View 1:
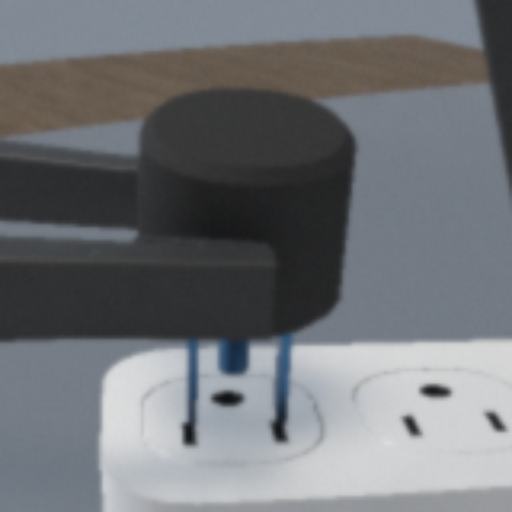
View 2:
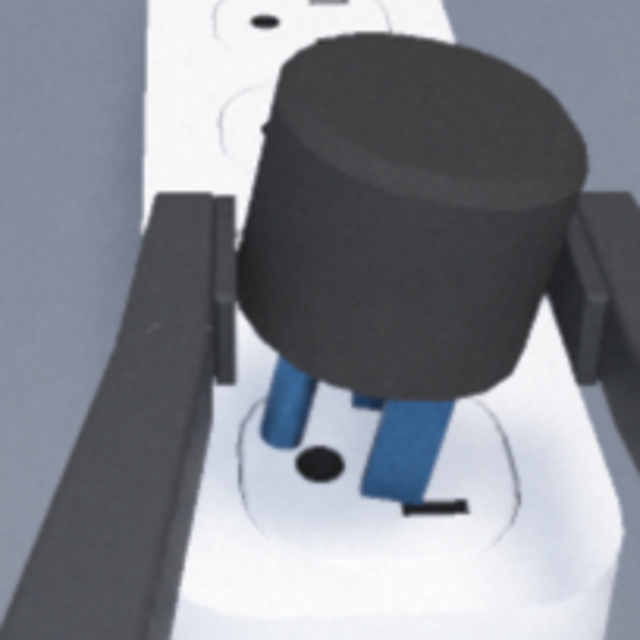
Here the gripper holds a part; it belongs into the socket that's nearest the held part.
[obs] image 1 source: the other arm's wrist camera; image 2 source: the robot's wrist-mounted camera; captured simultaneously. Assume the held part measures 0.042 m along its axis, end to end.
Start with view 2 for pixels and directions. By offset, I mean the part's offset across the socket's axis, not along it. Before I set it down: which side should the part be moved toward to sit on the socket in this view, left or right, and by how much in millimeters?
Right, 4.3 millimeters
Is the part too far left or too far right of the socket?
left
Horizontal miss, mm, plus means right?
-4.3 mm
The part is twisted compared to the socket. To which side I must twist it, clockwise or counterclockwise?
Counterclockwise
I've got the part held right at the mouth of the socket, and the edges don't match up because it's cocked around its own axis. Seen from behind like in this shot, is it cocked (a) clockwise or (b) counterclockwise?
a
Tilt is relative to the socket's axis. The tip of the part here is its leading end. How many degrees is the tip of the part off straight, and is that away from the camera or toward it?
2°, toward the camera
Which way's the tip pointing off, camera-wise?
Toward the camera.
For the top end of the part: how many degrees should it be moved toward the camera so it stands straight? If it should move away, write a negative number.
+2°
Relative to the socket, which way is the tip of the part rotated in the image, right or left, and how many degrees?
Left, 10 degrees
